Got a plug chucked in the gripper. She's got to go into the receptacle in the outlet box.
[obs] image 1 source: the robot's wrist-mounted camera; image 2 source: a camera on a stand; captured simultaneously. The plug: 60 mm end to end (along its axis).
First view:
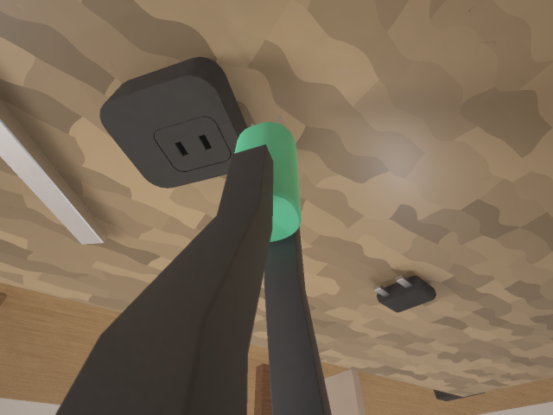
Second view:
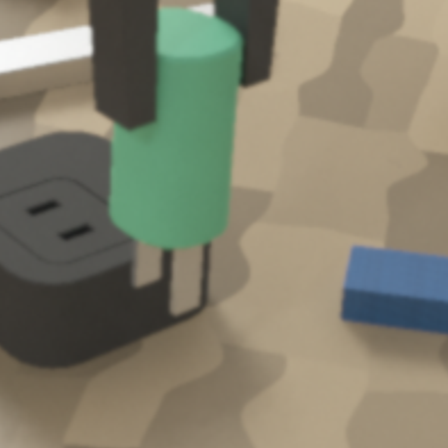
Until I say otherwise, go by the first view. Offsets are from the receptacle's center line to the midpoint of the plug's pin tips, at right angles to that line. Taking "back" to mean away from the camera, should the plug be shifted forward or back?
back
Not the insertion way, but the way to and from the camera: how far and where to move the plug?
21.1 mm farther from the camera
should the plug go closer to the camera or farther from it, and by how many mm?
farther from the camera, 21.1 mm
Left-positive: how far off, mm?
-31.2 mm
